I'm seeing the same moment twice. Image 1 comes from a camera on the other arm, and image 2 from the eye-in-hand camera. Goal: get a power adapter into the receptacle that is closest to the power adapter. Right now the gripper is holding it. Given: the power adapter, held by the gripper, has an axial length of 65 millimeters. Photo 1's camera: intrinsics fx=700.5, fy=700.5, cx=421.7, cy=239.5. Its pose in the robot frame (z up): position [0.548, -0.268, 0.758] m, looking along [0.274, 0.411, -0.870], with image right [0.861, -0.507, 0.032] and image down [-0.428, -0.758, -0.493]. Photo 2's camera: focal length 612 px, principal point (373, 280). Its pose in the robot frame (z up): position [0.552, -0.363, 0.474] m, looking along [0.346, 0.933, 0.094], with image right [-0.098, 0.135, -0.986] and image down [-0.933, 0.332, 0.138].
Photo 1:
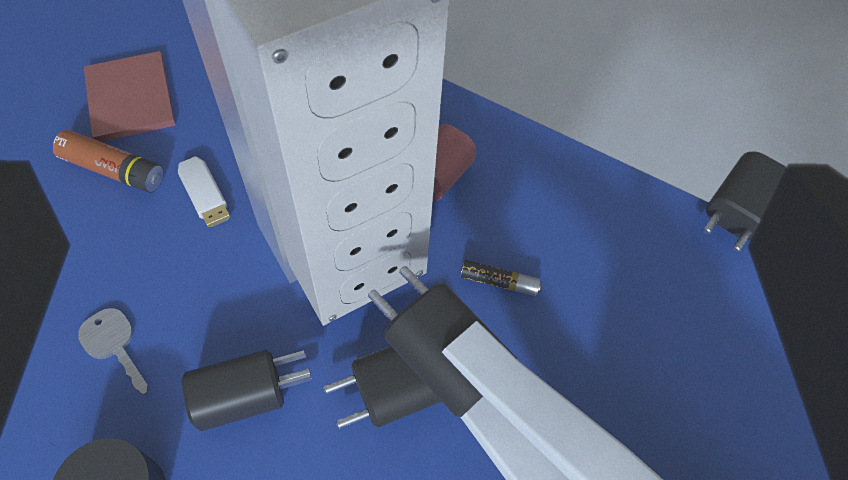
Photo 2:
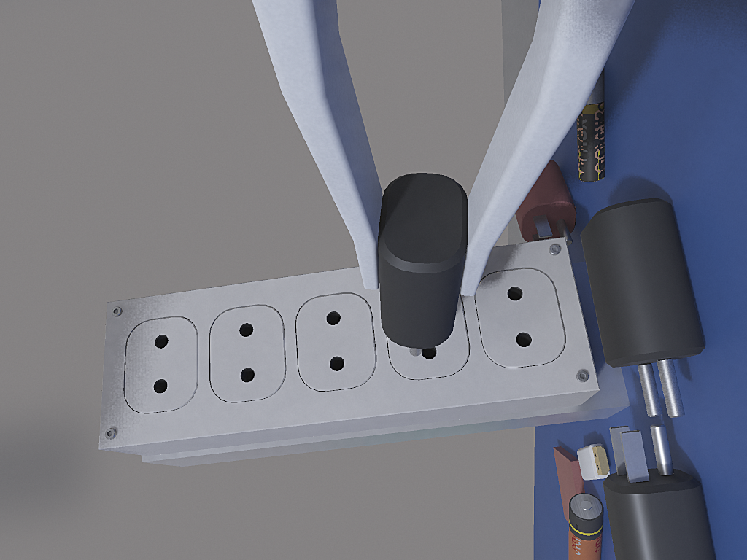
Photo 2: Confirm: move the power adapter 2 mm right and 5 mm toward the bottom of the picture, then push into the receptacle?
Not yet. That move goes the wrong way. Tilt the power adapter's rear end 6 degrees left and 14 degrees toward the bottom of the picture, pivoting on its tip. Turn it 10 degrees counterclockwise, as seen from its rear end. Move the power adapter 2 mm right and 5 mm toward the top of the picture. Then slide it straight in.
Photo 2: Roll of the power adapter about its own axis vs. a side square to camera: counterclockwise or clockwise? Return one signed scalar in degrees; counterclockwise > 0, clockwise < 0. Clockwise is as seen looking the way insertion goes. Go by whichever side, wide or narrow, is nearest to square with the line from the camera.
0
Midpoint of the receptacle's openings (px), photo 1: (374, 242)
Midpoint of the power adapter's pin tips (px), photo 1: (386, 280)
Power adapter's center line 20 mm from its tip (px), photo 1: (417, 313)
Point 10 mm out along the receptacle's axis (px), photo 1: (384, 259)
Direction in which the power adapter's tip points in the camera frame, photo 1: [-0.68, -0.70, 0.23]
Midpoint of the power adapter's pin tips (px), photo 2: (417, 327)
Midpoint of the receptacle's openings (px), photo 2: (426, 328)
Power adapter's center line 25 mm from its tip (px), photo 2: (419, 291)
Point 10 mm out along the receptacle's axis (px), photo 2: (424, 321)
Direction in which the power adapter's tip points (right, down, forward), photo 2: [0.03, 0.55, 0.84]
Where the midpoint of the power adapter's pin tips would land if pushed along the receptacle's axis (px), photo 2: (420, 341)
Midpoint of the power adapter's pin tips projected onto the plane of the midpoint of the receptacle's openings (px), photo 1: (364, 243)
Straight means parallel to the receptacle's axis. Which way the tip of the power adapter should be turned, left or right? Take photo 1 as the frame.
It should be turned to the right.
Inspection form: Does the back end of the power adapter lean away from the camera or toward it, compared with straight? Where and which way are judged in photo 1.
The back end leans 10° away from the camera.
